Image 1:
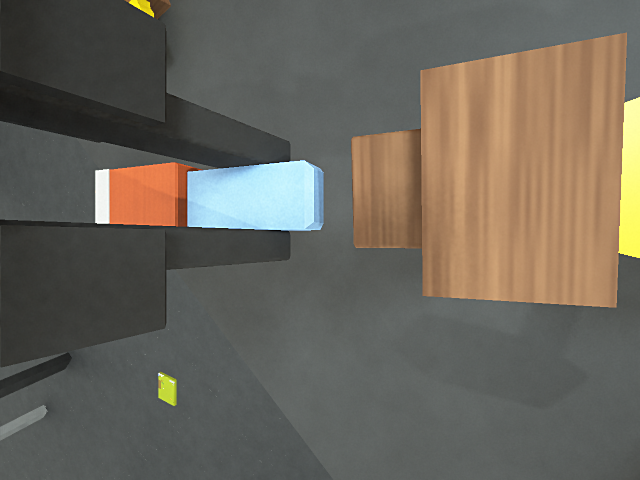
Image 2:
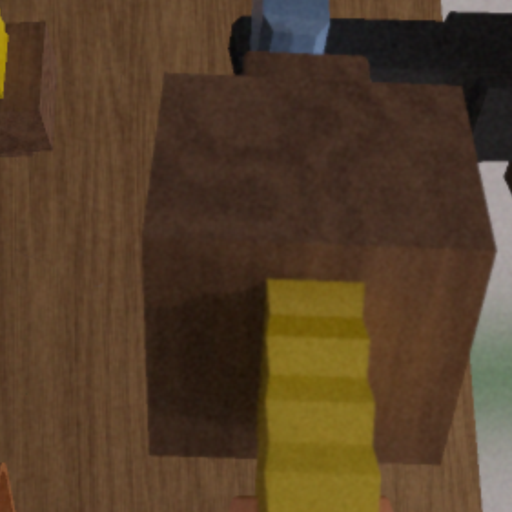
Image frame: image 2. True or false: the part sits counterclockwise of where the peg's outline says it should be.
True.
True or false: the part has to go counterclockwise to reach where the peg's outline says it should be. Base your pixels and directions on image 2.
False.
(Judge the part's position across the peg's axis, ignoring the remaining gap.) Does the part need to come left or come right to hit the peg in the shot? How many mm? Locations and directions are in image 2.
Left, 1.9 mm
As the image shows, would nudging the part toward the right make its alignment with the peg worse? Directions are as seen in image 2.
Yes
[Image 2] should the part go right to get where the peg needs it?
no
